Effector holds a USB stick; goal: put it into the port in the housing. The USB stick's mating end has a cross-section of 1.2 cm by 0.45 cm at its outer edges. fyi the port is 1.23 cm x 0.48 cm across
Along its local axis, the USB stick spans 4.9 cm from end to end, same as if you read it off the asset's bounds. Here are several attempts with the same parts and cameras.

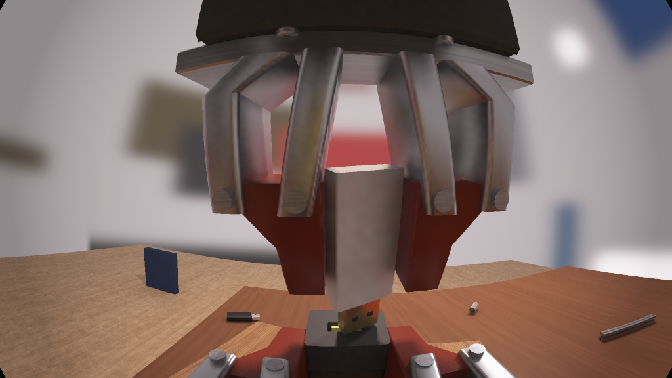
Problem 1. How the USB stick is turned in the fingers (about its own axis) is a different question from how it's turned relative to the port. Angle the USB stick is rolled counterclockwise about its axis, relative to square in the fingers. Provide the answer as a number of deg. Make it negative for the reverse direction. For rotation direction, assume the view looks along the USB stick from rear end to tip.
24.8
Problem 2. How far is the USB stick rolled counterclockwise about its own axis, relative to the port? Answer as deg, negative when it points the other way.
24.8
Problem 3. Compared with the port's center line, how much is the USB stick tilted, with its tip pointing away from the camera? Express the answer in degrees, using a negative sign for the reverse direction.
5.2
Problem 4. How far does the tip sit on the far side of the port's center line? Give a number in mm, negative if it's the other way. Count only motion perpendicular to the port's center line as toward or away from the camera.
0

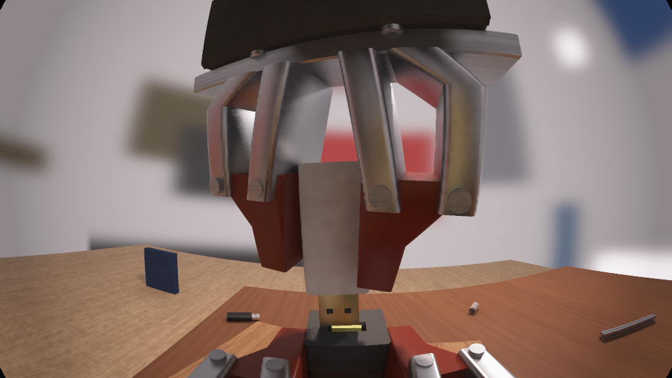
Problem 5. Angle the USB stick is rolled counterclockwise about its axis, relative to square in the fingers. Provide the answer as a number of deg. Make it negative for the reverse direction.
19.6
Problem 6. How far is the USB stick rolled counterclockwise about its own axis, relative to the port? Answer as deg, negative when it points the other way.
-0.5
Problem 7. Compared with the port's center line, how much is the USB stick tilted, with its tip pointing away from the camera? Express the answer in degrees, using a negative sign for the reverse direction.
-6.3

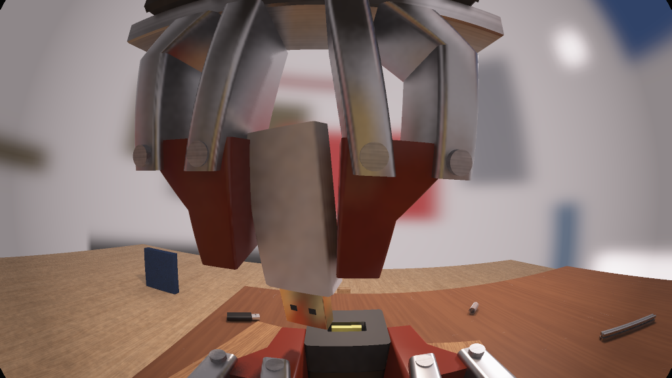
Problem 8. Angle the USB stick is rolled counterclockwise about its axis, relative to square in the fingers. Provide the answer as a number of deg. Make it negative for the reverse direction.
-20.2
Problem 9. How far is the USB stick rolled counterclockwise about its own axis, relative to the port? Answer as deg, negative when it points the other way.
-20.2
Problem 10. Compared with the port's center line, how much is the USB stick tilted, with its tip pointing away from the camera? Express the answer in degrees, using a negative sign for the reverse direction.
0.0
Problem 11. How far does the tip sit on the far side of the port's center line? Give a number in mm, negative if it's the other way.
-8

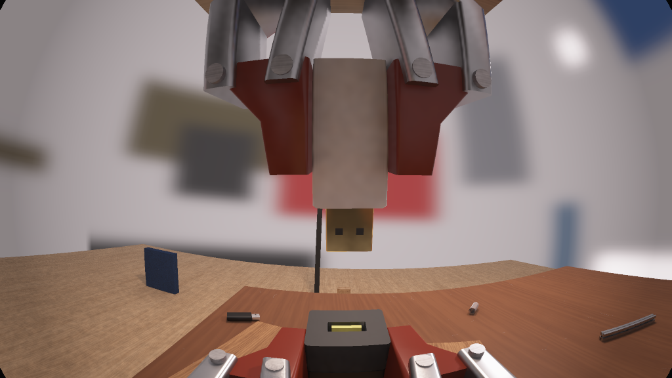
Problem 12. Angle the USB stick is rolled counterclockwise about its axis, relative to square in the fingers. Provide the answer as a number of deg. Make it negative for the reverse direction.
0.0
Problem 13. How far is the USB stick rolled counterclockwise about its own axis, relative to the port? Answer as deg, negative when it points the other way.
0.0
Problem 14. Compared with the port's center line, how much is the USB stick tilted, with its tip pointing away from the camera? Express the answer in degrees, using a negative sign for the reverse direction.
0.0
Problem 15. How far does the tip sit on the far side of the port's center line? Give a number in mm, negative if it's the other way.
0

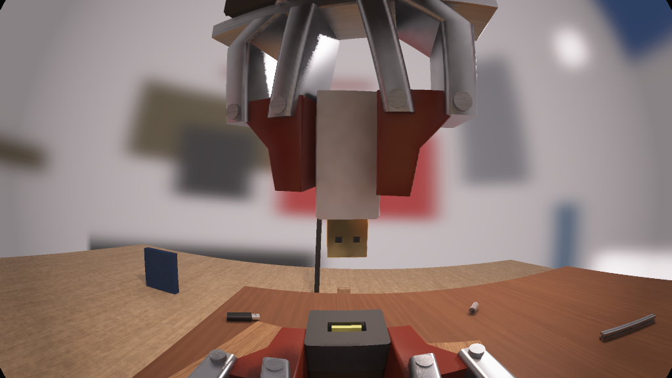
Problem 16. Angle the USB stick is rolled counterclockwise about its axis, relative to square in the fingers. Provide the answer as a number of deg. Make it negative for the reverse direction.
16.4
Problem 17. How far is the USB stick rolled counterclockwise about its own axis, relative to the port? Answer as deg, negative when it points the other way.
1.7
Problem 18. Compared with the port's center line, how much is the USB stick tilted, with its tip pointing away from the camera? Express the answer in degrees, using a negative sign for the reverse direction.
-4.9
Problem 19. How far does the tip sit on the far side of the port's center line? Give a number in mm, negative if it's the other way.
8

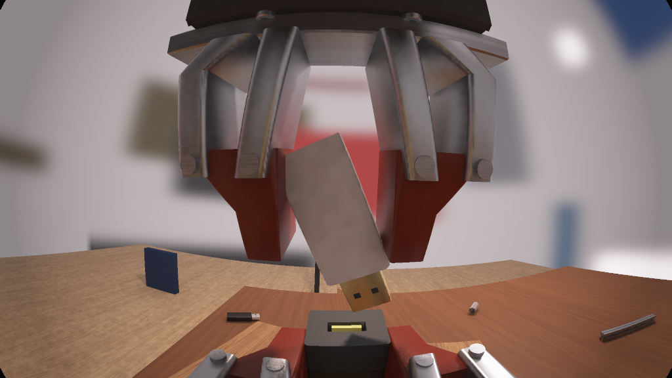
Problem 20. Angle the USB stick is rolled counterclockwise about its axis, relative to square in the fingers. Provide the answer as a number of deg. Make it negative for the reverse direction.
-5.6
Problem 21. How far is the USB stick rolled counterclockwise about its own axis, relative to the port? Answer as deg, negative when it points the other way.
-5.4
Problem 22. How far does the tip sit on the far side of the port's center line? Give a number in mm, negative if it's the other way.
1

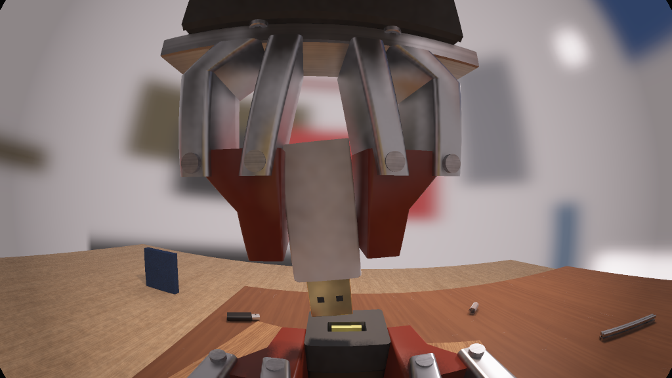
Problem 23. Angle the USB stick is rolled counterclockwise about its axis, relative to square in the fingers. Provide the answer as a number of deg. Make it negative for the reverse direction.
-6.9
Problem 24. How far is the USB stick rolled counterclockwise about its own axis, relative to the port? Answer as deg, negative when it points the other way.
0.4
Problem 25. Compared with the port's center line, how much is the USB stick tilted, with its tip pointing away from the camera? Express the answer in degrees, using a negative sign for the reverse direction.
-8.6
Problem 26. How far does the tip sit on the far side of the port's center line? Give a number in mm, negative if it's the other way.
-2

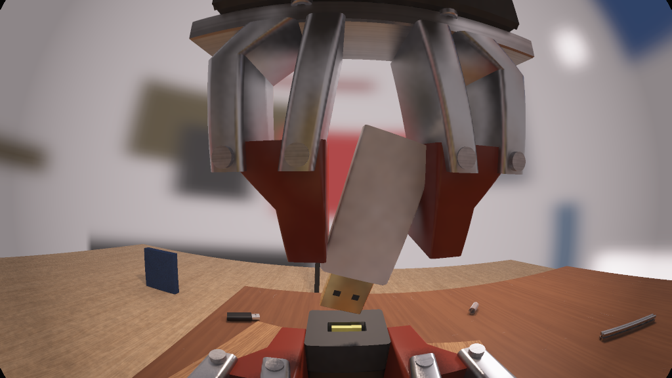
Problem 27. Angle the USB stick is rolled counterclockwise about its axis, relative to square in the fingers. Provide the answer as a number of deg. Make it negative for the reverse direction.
-0.1
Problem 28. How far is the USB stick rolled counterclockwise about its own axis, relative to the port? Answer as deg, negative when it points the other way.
0.0
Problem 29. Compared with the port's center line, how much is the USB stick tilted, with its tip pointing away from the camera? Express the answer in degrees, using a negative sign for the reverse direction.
0.2
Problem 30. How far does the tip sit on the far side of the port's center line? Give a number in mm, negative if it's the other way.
-2
